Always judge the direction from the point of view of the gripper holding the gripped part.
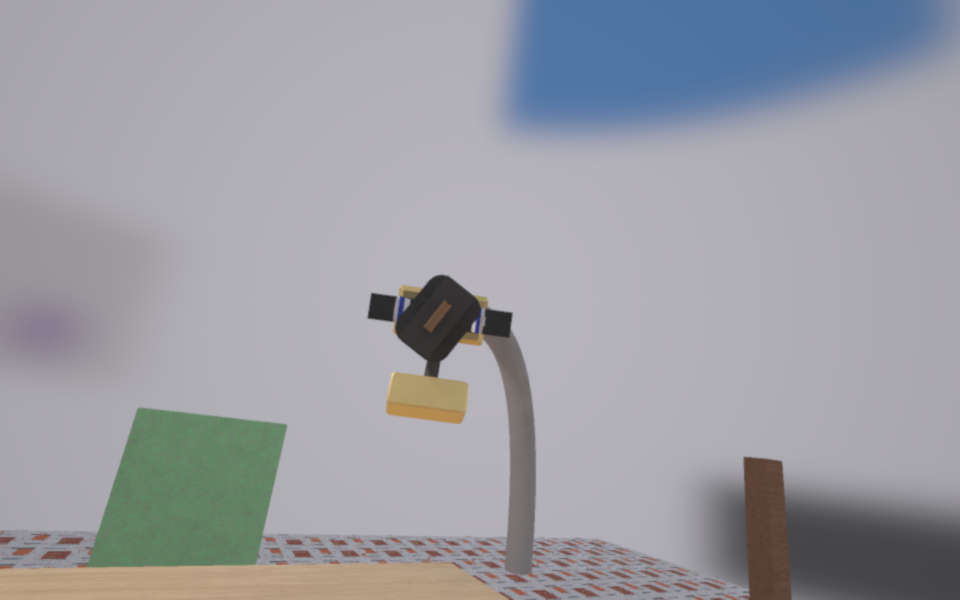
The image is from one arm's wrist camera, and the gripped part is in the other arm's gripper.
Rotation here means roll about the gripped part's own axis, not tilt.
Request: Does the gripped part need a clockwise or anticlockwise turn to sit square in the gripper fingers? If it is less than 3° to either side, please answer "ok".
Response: clockwise

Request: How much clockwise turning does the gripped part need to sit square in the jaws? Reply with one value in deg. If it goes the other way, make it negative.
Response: 30
